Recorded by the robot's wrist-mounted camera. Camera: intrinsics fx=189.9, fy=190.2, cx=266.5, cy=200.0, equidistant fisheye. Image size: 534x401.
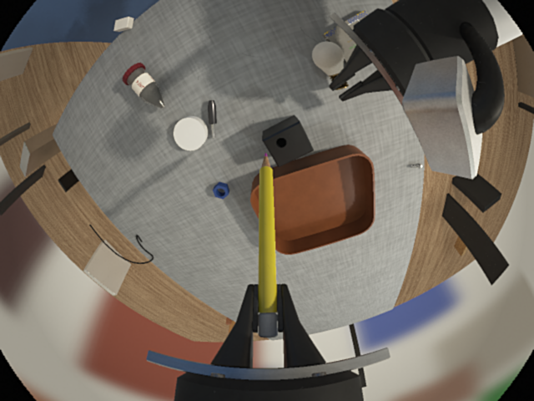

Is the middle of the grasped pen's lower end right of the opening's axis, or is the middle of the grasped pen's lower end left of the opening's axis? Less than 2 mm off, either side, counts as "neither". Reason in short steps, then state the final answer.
Leading end at (265, 153), opening at (281, 142)
Gap along the axis ≈ 28.1 mm
Pushed straight in, it lands at (265, 143)
Its miss has a component of 15.7 px left
Scale that way ≈ 1.03 px/mm
Offset = 15.7 / 1.03 = 15.2 mm
So: left
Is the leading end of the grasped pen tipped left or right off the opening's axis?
right
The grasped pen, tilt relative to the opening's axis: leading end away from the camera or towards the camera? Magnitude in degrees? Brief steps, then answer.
If it were straight, the grasped pen would be seen about 21° from end-on
It's seen about 40° from end-on
Its tail end leans 40 - 21 = 19° away from the camera, so its leading end points towards the camera
So: 19° towards
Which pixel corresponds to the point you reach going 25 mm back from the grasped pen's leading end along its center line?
(266, 174)
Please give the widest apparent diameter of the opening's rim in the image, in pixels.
11
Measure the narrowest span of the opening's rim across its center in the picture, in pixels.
10
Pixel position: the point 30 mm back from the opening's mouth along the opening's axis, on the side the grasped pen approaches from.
(284, 153)
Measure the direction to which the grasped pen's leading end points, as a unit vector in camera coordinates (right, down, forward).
[-0.01, -0.82, 0.58]
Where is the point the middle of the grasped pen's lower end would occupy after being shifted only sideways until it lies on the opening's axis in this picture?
(283, 152)
